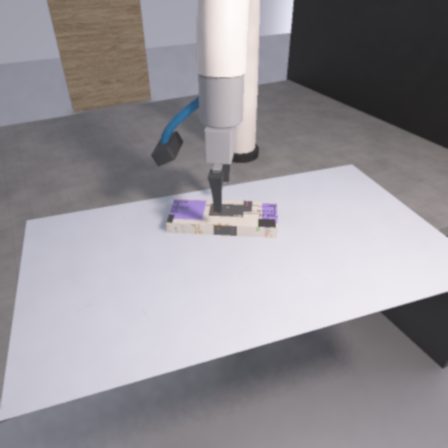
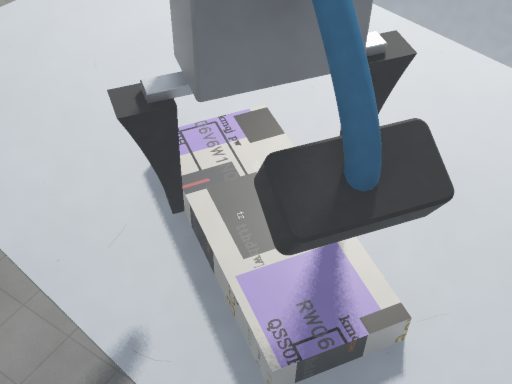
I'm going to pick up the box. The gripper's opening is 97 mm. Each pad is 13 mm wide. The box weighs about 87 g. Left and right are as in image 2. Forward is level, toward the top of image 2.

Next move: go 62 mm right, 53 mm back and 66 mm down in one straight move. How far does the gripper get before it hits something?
About 51 mm
